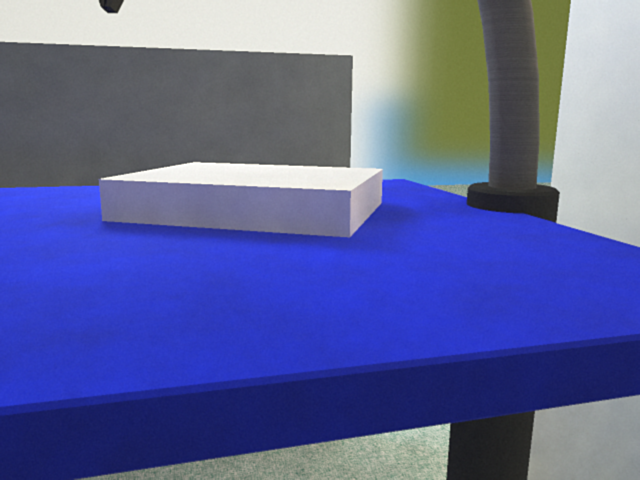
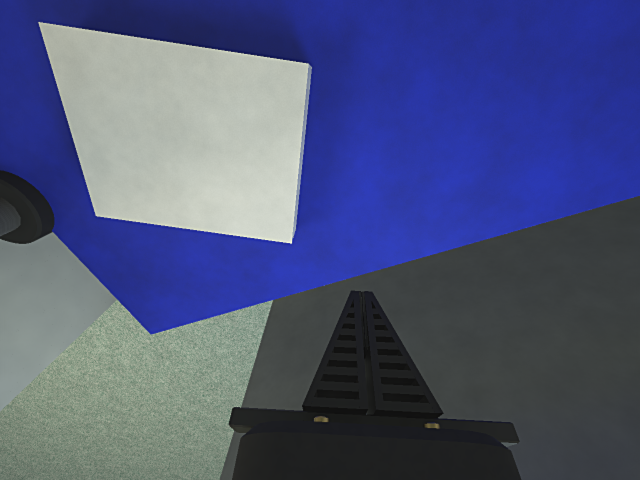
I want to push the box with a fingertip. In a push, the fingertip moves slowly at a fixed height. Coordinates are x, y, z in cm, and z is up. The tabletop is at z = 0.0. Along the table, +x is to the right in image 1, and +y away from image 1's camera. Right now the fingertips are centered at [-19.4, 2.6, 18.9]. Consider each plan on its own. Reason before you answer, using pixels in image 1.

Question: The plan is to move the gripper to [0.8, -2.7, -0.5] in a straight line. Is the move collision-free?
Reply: Path of the gripper's tip: [109, 10] to [311, 215]
Height above the table: 18.9 cm to -0.5 cm
After 22.3 cm, a finger hits the box at [267, 171].
Answer: No.

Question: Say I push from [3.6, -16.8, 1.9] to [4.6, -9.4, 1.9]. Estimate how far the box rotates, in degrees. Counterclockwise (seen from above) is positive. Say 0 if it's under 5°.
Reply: Center of mass: [256, 192]
Path: [348, 218] to [355, 201]
Looking along the push, its line passes 9.7 cm right of the center of mass.
Pushing on the right turns it counterclockwise.
Answer: 19

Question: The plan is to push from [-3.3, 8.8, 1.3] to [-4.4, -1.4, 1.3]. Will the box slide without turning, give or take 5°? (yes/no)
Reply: Center of mass: [256, 192]
Path: [278, 182] to [259, 194]
Looking along the push, its line passes 0.2 cm right of the center of mass.
That leaves almost no lever to turn it.
Answer: yes

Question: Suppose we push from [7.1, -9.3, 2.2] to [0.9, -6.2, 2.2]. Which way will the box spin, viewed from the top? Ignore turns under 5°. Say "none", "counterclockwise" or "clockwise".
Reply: Center of mass: [256, 192]
Path: [384, 198] to [312, 192]
The line of the push goes through the center of mass.
That leaves almost no lever to turn it.
Answer: none

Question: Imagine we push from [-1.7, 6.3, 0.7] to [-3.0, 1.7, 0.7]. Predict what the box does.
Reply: Center of mass: [256, 192]
Path: [291, 190] to [276, 196]
The line of the push goes through the center of mass.
That leaves almost no lever to turn it.
Answer: It slides along with almost no turn.

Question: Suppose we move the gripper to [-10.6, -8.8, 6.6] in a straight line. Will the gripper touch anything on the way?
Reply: Path of the gripper's tip: [109, 10] to [173, 144]
Height above the table: 18.9 cm to 6.6 cm
Nothing is in the way.
Answer: No.

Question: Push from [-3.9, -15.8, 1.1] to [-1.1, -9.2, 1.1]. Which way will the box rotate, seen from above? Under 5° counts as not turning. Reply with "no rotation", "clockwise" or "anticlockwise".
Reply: Center of mass: [256, 192]
Path: [244, 226] to [288, 210]
Looking along the push, its line passes 5.4 cm right of the center of mass.
Pushing on the right turns it counterclockwise.
Answer: anticlockwise

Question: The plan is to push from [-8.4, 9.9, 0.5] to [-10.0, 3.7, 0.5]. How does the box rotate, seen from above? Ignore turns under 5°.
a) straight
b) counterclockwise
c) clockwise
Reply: Center of mass: [256, 192]
Path: [236, 186] to [212, 194]
Looking along the push, its line passes 7.2 cm right of the center of mass.
Pushing on the right turns it counterclockwise.
Answer: b
